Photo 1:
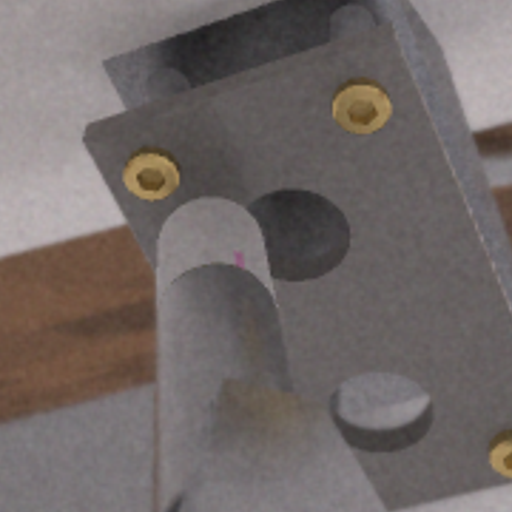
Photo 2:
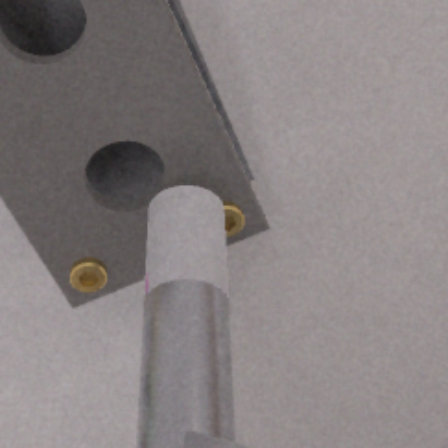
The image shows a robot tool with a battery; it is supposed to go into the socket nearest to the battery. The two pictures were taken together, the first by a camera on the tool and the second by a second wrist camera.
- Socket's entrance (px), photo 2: (125, 177)
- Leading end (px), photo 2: (186, 208)
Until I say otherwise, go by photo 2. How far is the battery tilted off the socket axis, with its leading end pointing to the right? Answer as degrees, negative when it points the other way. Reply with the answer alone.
6.9
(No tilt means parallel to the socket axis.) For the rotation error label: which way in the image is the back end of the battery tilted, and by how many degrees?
Left, 6.9°
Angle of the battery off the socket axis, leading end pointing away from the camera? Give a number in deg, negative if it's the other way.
-15.9
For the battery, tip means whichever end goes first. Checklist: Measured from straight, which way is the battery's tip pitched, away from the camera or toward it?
The tip is pitched 15.9° toward the camera.
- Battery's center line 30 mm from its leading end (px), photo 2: (186, 419)
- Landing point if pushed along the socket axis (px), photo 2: (182, 189)
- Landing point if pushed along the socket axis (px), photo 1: (213, 212)
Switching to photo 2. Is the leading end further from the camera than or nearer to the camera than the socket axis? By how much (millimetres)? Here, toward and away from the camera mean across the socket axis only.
Further, 3.2 mm
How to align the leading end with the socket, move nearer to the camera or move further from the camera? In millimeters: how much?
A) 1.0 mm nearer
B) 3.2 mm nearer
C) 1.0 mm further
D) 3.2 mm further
B
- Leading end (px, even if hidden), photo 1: (210, 246)
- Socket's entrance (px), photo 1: (293, 236)
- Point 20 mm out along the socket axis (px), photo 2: (129, 262)
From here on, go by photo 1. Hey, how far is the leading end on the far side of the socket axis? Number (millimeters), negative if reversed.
-2.4
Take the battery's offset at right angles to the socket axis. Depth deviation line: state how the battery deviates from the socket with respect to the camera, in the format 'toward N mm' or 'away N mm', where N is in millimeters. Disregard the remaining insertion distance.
toward 2.4 mm
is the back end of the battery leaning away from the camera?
no
